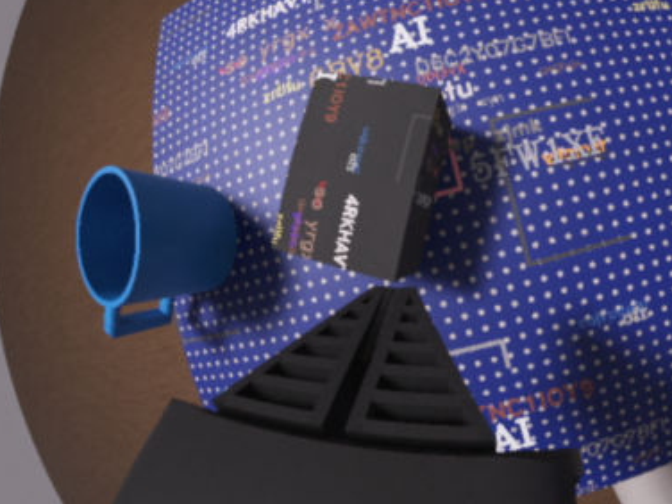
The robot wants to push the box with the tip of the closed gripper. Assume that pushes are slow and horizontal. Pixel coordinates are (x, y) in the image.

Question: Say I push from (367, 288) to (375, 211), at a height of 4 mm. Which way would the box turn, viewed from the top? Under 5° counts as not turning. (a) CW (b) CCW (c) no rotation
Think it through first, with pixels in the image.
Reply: In the image, it goes mostly up.
The center of mass is at (368, 178). Projected to the push's height, it's at (381, 184).
The push's line passes through the center of mass.
Pushing up, through the center of mass, slides it with almost no turn.
Answer: c
